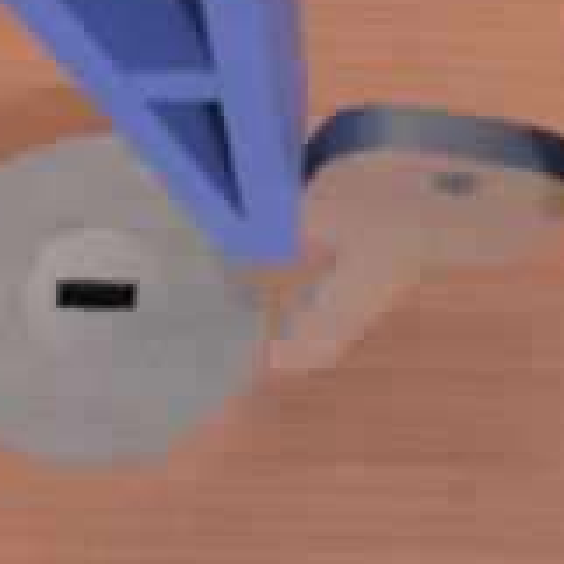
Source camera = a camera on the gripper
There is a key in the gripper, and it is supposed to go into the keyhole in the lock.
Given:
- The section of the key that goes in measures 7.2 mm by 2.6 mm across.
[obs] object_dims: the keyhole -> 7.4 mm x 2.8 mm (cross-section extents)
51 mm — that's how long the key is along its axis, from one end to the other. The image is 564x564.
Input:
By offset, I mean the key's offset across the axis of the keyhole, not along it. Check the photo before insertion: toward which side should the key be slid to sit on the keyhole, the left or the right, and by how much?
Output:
The left, 17.8 mm
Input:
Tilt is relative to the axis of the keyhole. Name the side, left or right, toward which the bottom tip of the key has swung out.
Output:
left
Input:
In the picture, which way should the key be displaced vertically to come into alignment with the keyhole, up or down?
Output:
Up
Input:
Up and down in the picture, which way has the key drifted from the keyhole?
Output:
Down
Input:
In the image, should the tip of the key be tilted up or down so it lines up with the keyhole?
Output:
up
